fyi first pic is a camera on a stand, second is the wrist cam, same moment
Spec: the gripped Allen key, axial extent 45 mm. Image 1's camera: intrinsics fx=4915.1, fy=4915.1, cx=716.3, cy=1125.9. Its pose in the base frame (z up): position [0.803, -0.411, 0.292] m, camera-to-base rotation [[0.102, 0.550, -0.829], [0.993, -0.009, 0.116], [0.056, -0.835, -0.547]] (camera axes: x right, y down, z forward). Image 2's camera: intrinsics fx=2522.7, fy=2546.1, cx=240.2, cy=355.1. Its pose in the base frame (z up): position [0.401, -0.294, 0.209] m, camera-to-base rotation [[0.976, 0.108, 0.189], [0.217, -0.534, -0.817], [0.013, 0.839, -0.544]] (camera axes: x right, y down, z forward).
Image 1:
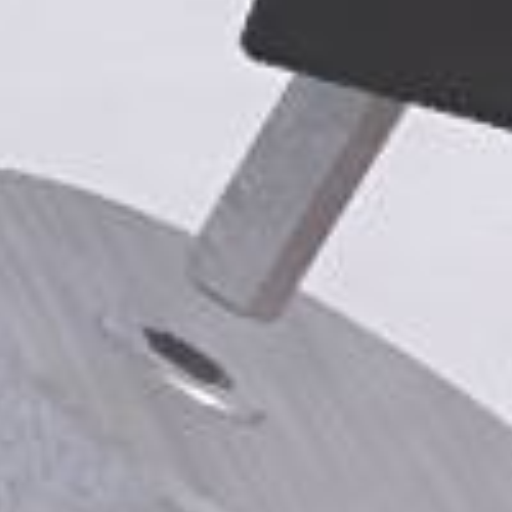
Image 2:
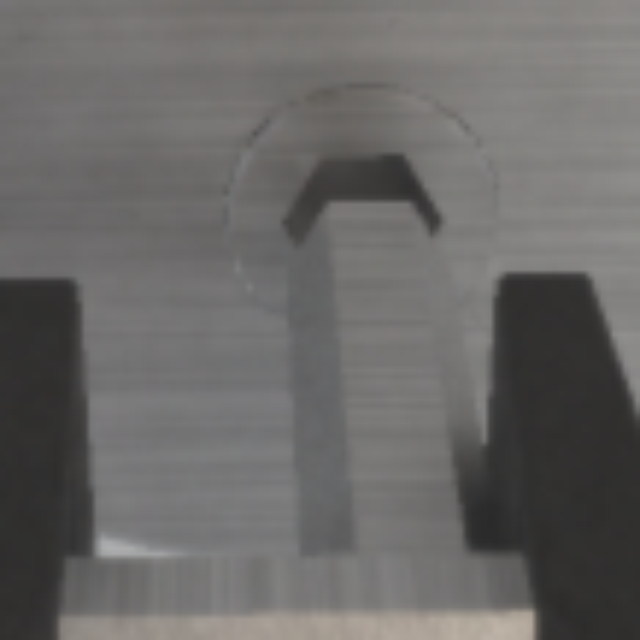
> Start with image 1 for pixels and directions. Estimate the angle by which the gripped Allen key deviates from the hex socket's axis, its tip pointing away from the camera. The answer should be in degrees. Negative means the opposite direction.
0
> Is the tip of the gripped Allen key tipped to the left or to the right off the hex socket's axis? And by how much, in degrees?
0°
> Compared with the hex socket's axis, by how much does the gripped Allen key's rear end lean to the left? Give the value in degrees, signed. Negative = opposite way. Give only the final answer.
0
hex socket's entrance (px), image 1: (187, 358)
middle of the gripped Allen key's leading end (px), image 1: (226, 295)
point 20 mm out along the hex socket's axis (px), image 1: (314, 149)
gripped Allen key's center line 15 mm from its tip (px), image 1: (321, 138)
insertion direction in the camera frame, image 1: [-0.54, 0.78, 0.31]
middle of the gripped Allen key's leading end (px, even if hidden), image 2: (368, 264)
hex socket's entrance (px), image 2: (362, 222)
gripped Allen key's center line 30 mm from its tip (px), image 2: (399, 536)
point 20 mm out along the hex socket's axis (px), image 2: (382, 376)
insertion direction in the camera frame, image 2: [-0.01, -0.43, 0.90]
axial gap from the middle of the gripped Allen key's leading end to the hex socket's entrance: 6 mm
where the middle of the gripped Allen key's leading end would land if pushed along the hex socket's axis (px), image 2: (362, 221)
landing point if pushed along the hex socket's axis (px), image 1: (188, 358)
